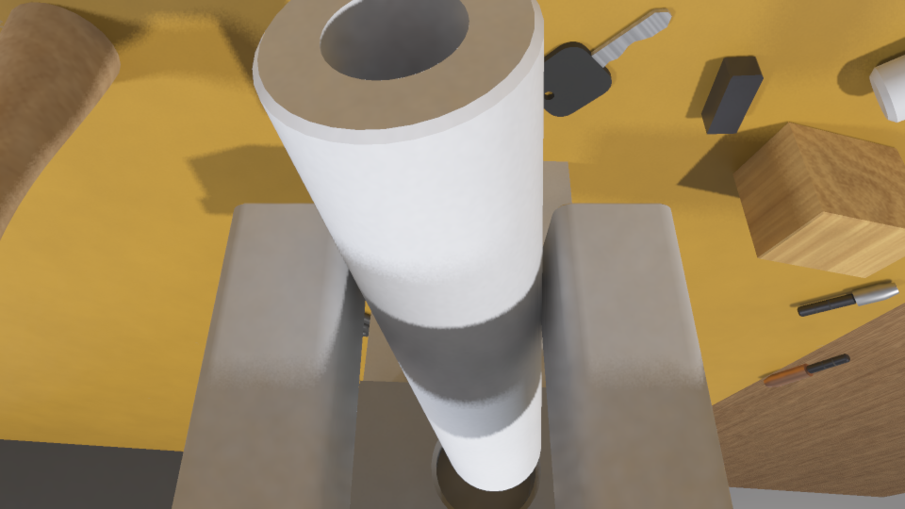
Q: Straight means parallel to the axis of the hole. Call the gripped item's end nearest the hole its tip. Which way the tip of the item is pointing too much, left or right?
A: It points too much to the right.
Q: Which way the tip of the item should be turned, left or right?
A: It should be turned to the left.
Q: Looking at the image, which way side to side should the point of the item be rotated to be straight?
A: Left
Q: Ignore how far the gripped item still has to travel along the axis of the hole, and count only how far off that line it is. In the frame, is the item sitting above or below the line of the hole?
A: Above
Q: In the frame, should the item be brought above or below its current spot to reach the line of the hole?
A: Below
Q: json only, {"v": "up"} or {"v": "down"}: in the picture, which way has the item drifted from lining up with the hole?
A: {"v": "up"}
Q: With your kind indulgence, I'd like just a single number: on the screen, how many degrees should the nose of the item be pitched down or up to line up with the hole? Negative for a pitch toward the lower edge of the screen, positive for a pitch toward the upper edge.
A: +2°
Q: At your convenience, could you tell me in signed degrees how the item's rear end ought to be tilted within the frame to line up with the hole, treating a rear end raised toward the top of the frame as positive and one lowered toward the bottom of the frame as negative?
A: -2°
